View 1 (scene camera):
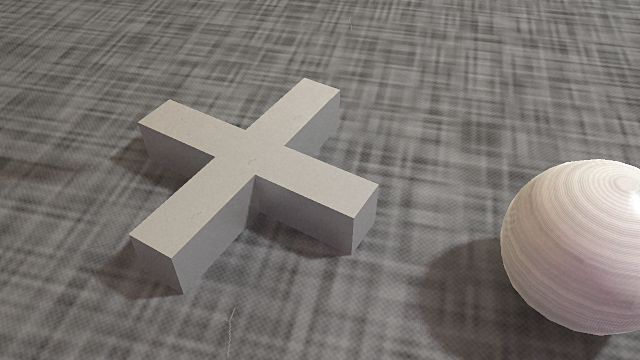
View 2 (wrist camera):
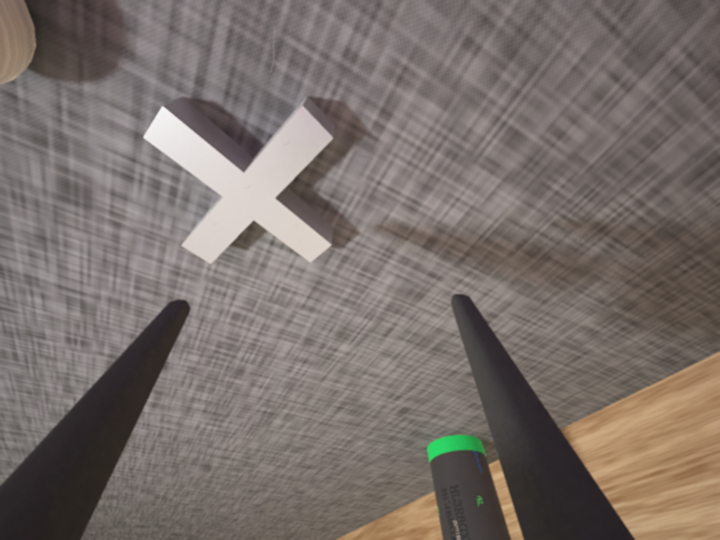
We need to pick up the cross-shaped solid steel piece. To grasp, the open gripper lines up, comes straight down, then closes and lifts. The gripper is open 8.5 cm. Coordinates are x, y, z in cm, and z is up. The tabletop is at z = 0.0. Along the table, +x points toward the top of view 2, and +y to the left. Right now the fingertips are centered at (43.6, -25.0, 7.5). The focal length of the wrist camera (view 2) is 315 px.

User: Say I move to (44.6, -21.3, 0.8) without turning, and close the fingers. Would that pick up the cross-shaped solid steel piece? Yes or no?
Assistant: Yes

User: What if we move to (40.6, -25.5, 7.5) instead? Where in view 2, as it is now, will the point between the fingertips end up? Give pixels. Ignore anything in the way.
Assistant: (339, 357)

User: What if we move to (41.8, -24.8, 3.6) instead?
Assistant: (325, 270)

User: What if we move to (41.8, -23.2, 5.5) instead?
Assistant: (285, 299)

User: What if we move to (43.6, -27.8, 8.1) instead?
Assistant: (410, 315)
